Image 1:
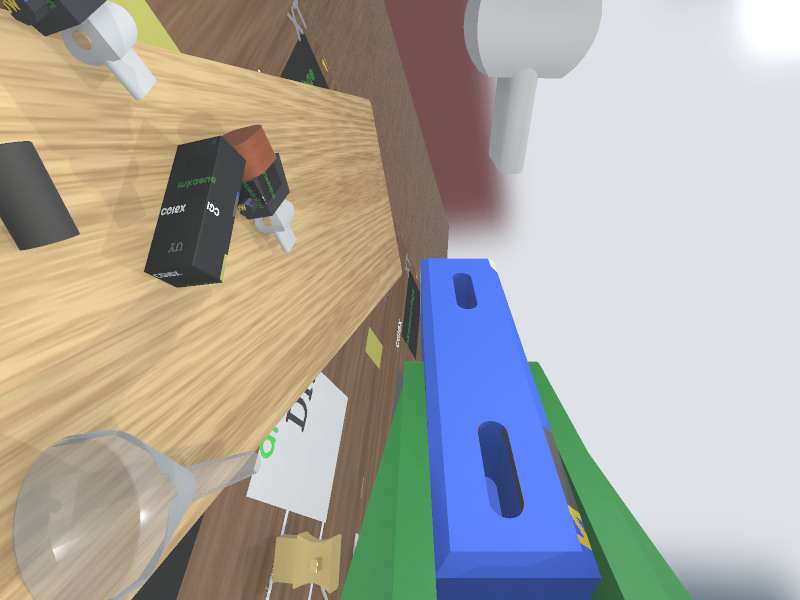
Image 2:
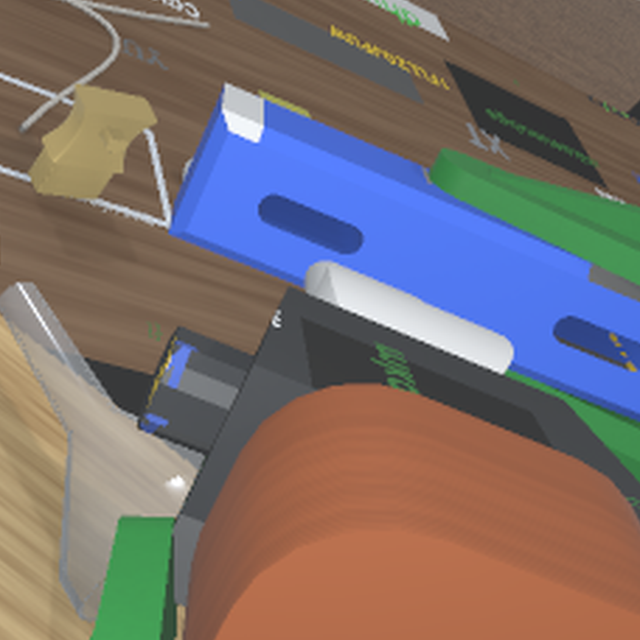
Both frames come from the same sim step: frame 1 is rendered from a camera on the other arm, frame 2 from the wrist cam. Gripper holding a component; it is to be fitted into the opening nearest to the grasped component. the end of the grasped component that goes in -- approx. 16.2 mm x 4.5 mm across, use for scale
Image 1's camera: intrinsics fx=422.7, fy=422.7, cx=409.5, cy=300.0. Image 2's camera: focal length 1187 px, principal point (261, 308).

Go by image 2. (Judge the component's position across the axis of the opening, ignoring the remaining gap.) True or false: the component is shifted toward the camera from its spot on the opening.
True
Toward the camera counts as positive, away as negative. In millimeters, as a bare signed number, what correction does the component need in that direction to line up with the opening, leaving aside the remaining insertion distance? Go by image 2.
-2.2
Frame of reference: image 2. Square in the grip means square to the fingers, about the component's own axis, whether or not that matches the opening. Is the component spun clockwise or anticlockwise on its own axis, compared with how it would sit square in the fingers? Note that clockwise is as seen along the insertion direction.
clockwise
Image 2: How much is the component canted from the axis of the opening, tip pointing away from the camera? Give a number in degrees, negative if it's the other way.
2
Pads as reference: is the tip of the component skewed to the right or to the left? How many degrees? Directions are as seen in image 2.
1° right
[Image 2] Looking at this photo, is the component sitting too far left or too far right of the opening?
It's sitting too far right.
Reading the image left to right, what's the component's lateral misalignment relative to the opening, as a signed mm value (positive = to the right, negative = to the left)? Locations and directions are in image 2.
+6.1 mm
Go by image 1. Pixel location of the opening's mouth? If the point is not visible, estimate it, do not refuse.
(464, 289)
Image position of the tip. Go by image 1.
(504, 162)
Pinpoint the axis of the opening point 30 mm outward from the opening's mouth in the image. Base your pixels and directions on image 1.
(474, 167)
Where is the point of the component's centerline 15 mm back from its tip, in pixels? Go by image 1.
(516, 76)
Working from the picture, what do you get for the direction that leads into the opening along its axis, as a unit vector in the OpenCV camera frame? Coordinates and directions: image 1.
[0.00, 0.83, 0.56]
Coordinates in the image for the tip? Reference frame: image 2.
(367, 294)
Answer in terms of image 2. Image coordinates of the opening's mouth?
(310, 225)
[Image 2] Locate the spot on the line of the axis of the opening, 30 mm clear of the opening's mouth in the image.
(319, 310)
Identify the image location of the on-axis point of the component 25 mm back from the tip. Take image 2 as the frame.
(383, 389)
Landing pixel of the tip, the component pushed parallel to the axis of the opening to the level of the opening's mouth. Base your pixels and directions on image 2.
(350, 204)
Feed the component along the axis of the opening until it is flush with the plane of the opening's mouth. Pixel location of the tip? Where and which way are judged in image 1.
(487, 298)
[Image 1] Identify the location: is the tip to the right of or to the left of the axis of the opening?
right
